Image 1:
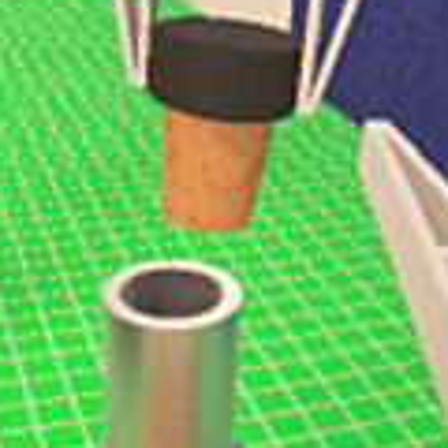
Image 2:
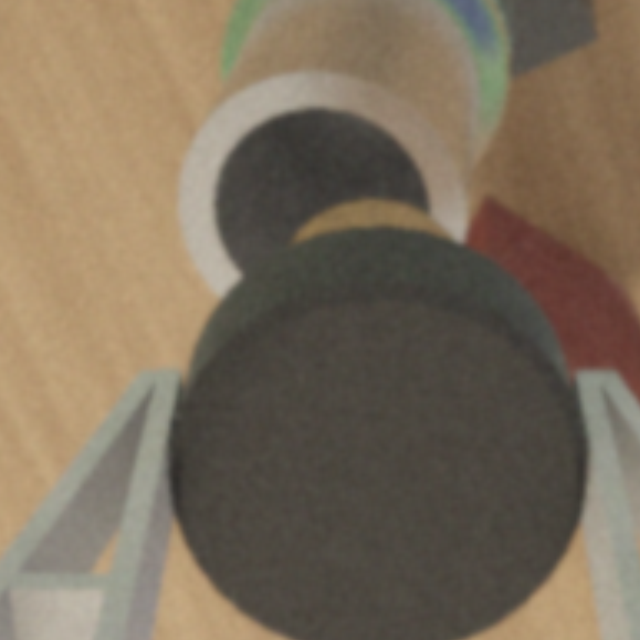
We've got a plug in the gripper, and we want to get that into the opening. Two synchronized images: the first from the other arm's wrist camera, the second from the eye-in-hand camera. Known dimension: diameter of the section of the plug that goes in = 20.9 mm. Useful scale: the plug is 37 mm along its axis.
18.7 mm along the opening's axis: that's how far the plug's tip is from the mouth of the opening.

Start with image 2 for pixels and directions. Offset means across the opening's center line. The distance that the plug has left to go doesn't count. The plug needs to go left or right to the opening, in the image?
Left
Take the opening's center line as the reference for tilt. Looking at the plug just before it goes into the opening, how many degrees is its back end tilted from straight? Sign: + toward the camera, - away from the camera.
+6°
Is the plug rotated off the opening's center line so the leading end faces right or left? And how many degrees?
4° left
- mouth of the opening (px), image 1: (172,292)
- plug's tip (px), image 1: (206,214)
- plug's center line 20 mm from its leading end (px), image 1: (219,117)
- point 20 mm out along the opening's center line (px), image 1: (172,204)
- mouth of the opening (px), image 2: (321,214)
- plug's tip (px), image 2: (374,297)
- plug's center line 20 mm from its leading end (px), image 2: (377,388)
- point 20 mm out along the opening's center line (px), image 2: (295,301)
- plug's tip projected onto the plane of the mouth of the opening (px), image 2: (391,216)
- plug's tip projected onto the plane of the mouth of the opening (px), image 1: (204,296)
